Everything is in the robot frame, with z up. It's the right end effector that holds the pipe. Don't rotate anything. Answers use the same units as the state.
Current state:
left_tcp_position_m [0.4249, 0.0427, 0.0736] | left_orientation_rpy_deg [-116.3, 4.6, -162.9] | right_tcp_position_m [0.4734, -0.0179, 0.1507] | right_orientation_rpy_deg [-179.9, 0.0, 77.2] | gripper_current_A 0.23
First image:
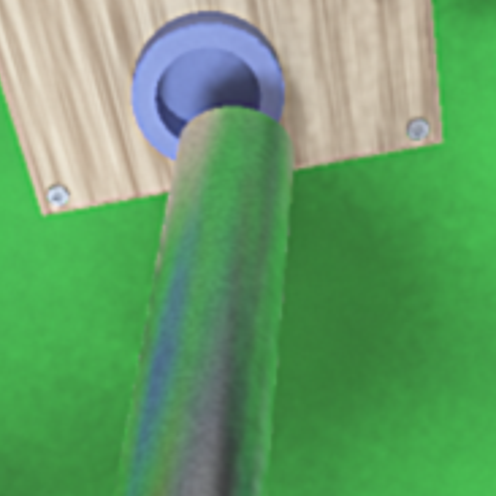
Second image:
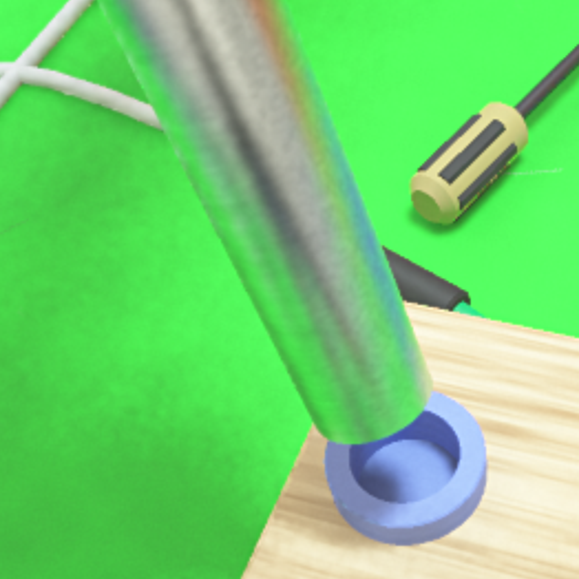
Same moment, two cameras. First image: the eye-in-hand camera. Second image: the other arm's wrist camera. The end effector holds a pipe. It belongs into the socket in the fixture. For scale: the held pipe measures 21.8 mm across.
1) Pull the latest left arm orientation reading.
[-116.3, 4.6, -162.9]
